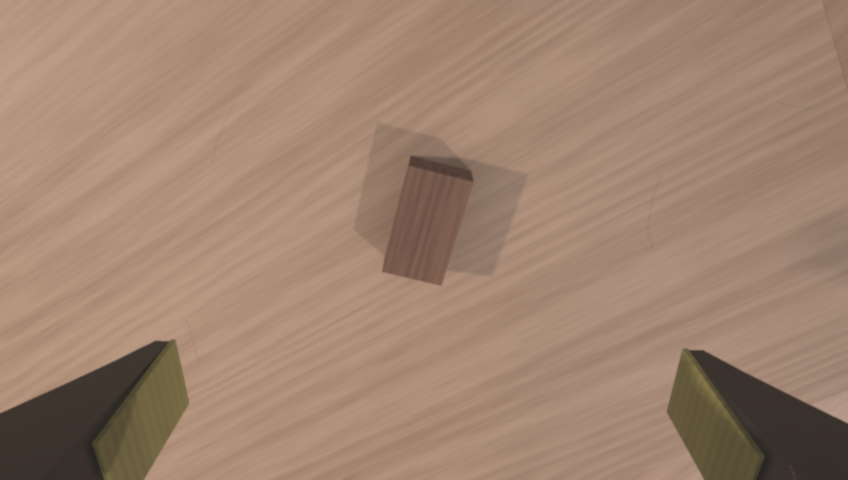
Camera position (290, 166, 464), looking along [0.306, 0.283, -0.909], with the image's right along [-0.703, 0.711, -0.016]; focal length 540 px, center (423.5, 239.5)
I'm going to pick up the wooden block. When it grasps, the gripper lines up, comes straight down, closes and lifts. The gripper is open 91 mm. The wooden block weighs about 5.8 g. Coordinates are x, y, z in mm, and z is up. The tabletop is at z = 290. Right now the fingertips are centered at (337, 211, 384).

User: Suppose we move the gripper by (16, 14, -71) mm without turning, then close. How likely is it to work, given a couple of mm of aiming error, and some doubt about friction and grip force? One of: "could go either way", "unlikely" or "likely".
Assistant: unlikely

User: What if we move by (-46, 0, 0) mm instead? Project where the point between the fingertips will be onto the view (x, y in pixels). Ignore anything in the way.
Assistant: (631, 213)

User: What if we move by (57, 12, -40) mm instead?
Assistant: (321, 423)
